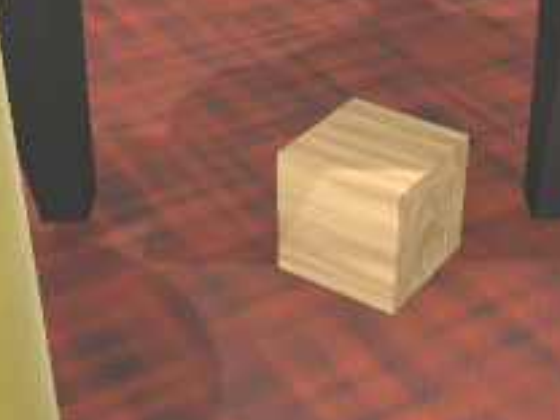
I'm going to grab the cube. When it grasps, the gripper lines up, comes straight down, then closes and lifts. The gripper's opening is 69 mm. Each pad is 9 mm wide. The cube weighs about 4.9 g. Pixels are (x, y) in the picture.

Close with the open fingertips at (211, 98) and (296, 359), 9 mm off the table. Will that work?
No
